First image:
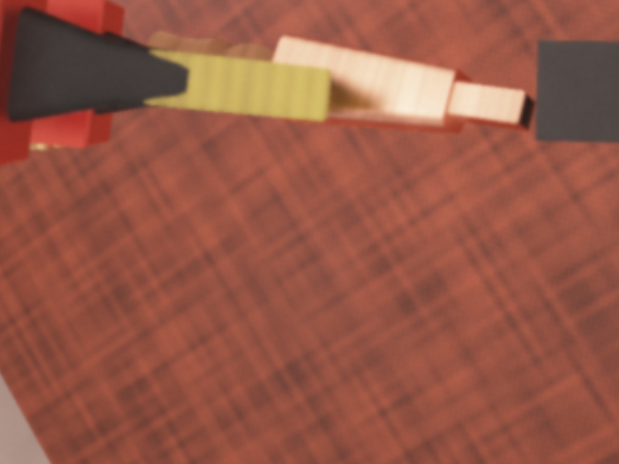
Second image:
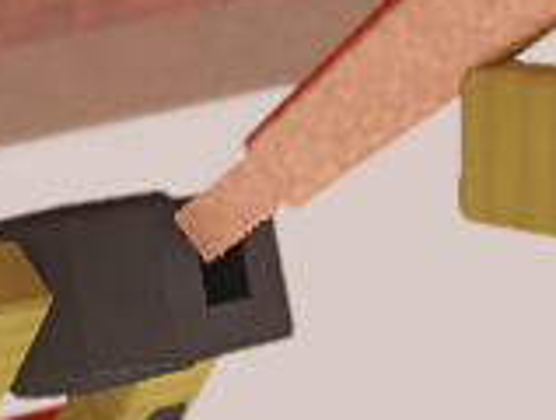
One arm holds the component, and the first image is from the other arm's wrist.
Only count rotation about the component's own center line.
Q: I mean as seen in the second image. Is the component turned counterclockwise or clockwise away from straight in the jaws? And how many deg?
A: Counterclockwise, 13 degrees
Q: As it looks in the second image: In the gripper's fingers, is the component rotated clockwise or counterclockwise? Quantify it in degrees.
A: Counterclockwise, 13 degrees
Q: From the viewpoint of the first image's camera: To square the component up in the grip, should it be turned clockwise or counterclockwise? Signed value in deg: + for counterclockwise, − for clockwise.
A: +13
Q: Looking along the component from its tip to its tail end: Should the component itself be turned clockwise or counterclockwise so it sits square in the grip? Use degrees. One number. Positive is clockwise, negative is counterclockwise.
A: -13
